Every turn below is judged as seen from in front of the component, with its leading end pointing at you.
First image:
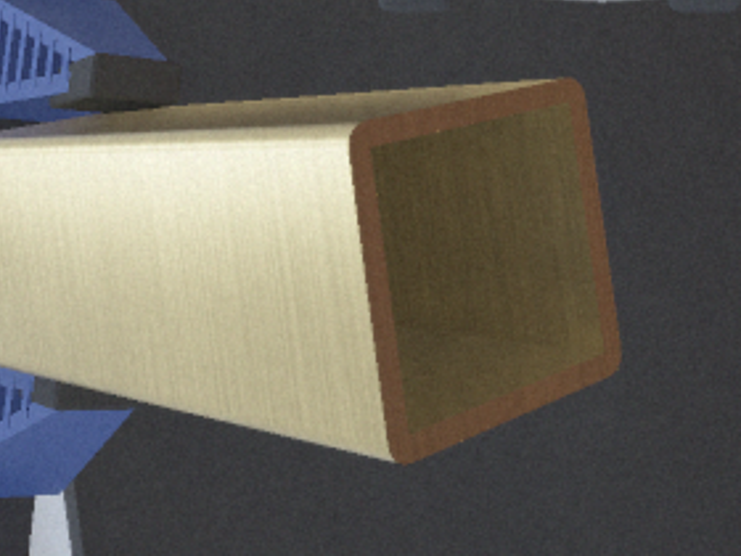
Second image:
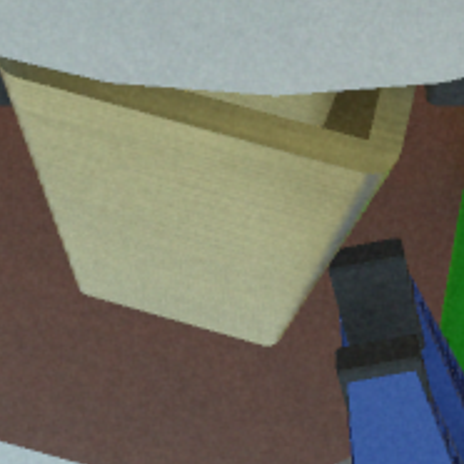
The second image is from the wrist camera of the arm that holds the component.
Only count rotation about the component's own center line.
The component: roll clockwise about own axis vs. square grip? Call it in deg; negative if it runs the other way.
-15.4

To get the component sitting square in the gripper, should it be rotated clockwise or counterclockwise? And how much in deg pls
15.4° clockwise

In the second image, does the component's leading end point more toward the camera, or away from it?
Away
